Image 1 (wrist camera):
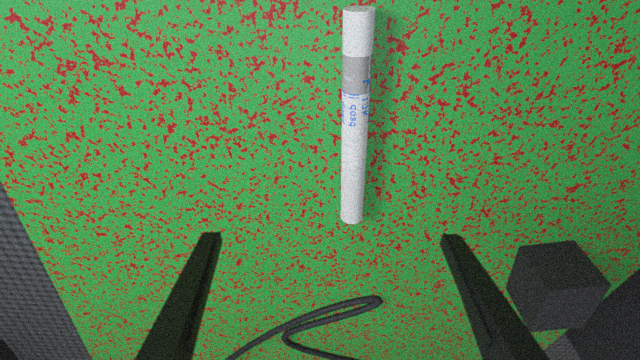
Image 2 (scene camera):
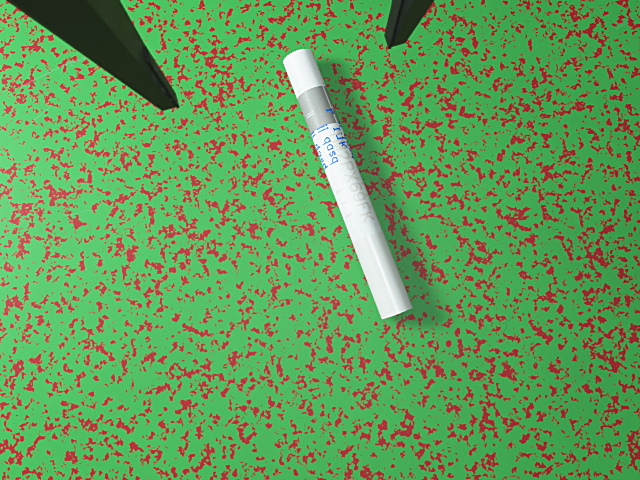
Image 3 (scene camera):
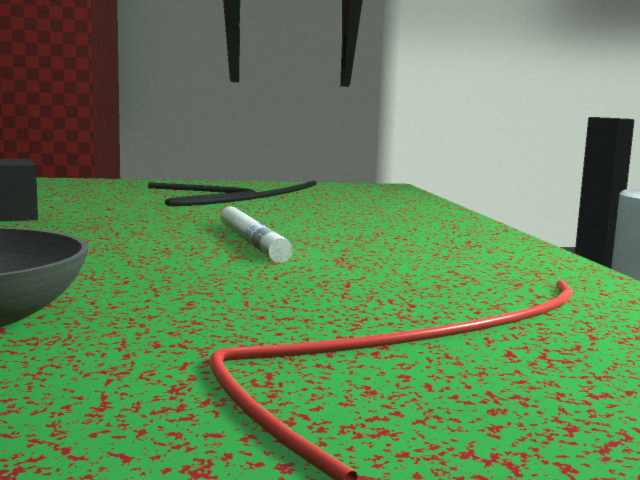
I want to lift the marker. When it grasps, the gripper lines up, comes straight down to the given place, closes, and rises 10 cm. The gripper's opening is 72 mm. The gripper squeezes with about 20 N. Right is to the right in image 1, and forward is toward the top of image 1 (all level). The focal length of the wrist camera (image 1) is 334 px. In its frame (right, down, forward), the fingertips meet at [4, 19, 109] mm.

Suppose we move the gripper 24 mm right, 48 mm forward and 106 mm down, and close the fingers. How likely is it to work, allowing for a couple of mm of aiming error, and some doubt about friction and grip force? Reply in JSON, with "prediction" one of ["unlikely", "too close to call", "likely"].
{"prediction": "likely"}

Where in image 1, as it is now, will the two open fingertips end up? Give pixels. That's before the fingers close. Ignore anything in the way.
[297, 7] and [441, 13]

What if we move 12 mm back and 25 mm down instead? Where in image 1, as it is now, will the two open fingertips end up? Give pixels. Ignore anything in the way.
[239, 212] and [415, 214]

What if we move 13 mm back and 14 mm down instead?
[235, 231] and [422, 233]

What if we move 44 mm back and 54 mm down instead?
[257, 218] and [391, 219]

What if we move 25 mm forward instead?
[205, 174] and [459, 178]

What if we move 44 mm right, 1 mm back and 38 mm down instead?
[346, 167] and [513, 170]

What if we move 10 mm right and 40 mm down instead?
[266, 165] and [435, 168]
